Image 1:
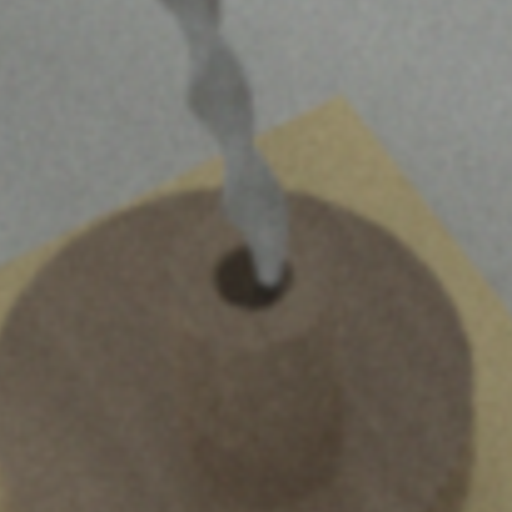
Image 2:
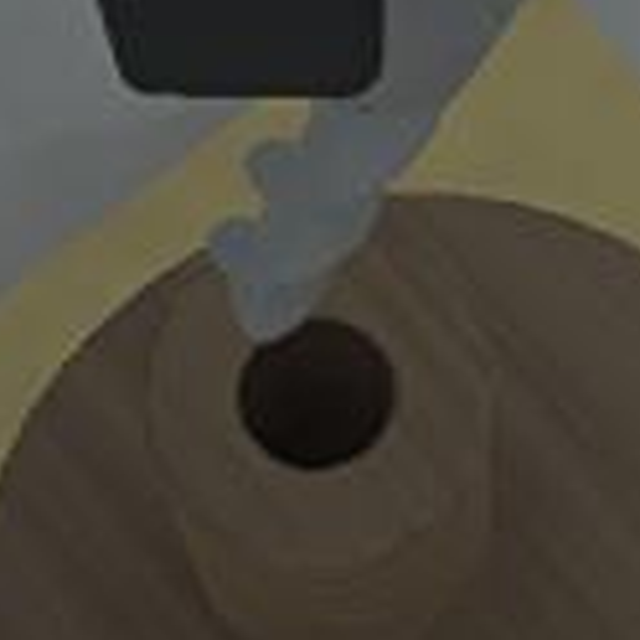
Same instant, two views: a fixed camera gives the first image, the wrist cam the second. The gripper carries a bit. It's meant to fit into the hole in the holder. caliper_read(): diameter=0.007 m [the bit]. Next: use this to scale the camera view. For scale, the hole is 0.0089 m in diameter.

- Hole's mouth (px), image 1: (253, 275)
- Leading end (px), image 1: (270, 260)
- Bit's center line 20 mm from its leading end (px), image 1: (233, 141)
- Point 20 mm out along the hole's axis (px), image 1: (246, 172)
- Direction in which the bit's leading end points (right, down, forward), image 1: [0.12, 0.66, 0.74]
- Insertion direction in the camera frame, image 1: [-0.06, 0.59, 0.80]
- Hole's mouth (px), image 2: (315, 391)
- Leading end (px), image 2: (256, 281)
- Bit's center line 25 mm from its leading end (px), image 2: (316, 176)
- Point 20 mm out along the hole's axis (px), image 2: (295, 292)
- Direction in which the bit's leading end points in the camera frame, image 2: [-0.21, 0.28, 0.94]
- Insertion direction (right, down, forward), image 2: [-0.03, 0.37, 0.93]
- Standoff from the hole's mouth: 9 mm
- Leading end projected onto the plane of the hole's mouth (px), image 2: (267, 326)
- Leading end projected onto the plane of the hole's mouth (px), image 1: (273, 306)

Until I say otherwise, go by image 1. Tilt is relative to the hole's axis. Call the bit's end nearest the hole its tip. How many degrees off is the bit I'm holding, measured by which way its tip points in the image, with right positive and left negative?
9°

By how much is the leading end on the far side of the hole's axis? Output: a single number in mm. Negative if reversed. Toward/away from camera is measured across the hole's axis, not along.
-4

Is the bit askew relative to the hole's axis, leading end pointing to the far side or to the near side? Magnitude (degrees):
7° to the near side

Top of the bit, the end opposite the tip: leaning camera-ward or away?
Away

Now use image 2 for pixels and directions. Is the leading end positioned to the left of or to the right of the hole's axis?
Left

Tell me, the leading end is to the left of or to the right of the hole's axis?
Left
